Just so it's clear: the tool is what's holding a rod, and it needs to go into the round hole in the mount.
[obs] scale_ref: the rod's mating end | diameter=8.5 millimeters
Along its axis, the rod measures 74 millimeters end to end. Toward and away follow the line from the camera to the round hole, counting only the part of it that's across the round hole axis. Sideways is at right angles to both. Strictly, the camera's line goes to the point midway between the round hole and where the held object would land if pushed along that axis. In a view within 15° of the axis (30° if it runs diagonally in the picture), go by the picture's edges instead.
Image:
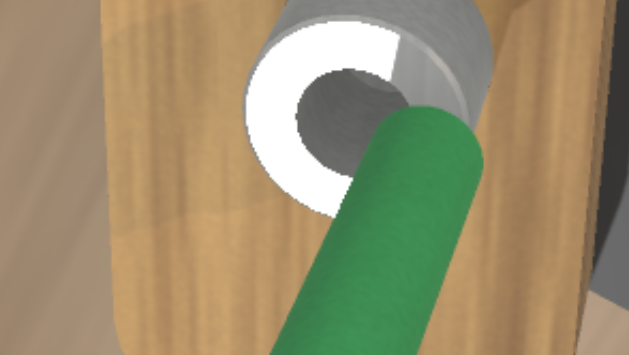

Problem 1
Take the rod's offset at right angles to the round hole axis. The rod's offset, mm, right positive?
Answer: 5.8 mm
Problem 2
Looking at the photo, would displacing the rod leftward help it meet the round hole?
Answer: Yes
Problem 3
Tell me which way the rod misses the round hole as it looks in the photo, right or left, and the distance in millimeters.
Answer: Right, 5.8 millimeters
